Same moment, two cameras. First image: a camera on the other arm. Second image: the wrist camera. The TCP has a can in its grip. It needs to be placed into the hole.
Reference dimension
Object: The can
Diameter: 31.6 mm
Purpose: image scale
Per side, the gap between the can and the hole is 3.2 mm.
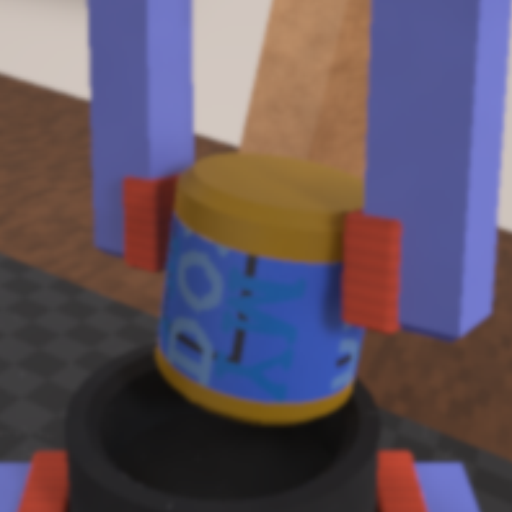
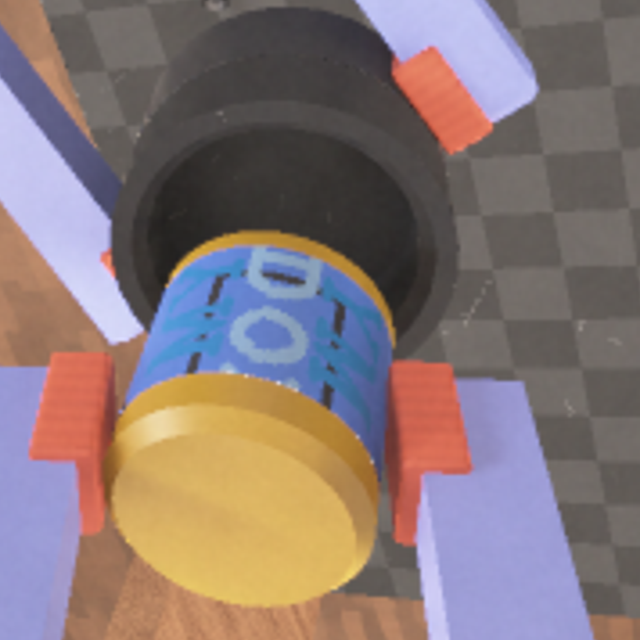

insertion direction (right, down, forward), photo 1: [0.00, 0.96, 0.29]

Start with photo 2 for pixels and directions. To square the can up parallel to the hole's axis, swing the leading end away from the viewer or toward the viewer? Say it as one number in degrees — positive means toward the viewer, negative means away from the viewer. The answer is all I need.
-5

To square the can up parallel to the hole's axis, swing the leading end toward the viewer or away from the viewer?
away

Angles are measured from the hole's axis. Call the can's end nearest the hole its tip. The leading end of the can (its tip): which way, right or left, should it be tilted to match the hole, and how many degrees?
Left, 6°
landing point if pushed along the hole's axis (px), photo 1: (252, 386)
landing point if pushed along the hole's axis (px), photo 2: (279, 302)
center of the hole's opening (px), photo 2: (281, 256)
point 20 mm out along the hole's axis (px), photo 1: (222, 289)
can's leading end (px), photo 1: (252, 373)
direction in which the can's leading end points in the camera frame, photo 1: [-0.14, 0.95, 0.28]
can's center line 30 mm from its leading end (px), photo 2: (236, 500)
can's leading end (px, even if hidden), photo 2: (278, 314)
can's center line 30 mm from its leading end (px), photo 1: (281, 198)
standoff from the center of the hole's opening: 2.5 mm

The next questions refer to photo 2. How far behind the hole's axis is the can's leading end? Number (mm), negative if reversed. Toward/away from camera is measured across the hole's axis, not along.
7.7

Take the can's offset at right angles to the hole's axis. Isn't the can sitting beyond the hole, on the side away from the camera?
Yes
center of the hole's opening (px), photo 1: (222, 407)
